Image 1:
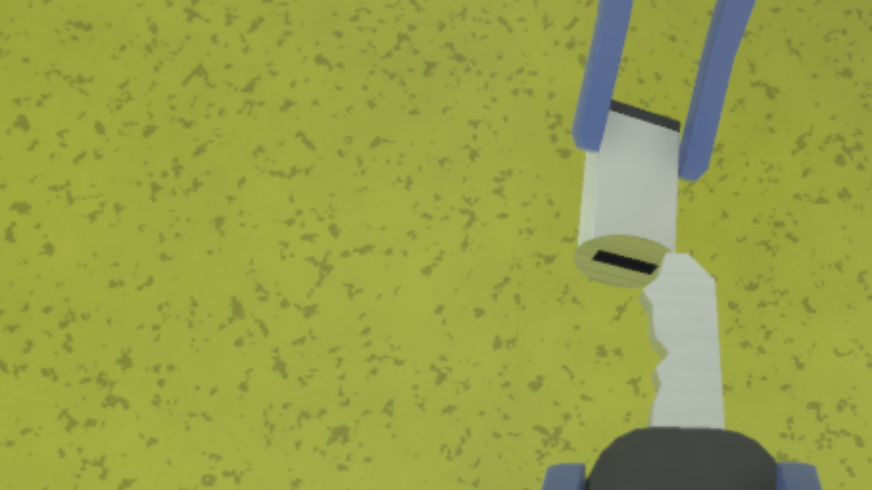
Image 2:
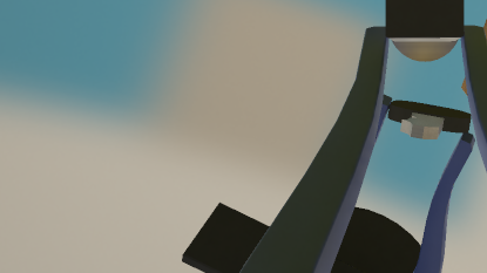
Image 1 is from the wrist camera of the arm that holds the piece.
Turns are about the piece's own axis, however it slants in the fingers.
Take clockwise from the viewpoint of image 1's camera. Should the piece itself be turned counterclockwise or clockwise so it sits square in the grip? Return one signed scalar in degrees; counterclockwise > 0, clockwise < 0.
14
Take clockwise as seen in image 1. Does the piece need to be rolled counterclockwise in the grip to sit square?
Yes
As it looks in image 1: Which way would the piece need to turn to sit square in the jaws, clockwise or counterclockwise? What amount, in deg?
Counterclockwise, 14°
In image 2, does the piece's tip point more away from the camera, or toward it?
Toward
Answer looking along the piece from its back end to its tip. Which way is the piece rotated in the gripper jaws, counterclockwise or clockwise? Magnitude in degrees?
Clockwise, 14°
